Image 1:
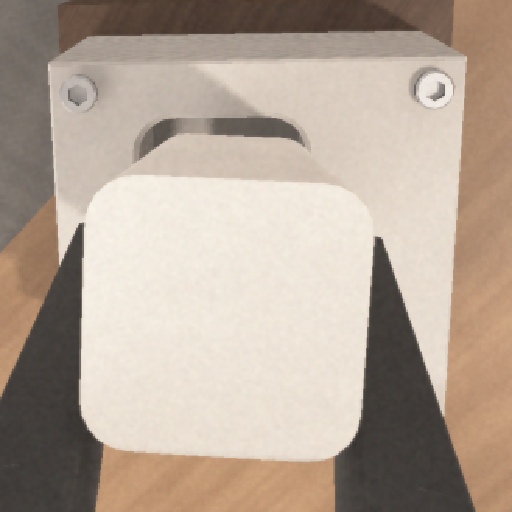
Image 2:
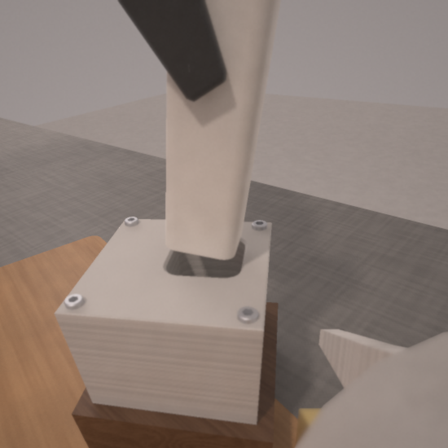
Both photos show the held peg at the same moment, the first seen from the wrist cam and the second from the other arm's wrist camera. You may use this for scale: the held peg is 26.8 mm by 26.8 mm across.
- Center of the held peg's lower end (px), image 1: (231, 212)
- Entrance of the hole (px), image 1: (221, 201)
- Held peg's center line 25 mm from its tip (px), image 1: (229, 230)
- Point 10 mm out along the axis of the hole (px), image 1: (220, 214)
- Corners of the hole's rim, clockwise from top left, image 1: (136, 119), (306, 117), (303, 279), (141, 279)
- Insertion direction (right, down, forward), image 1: [0.07, -0.31, 0.95]
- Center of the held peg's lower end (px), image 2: (205, 237)
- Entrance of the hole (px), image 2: (206, 254)
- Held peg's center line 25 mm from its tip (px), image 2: (210, 174)
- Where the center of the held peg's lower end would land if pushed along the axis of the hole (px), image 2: (206, 256)
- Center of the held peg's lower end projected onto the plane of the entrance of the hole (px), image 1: (231, 200)
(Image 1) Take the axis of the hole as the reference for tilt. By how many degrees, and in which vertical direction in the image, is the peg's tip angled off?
8° down
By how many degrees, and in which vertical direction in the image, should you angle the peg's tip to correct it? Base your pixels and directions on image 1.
8° up
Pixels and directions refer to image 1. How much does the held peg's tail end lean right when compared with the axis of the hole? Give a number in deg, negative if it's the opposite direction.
0
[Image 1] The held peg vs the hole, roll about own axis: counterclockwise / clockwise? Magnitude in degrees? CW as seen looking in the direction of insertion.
3° clockwise
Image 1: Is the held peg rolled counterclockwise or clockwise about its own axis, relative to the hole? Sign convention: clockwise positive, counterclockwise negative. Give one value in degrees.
3
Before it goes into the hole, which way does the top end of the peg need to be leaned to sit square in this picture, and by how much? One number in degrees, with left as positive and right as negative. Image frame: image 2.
7°
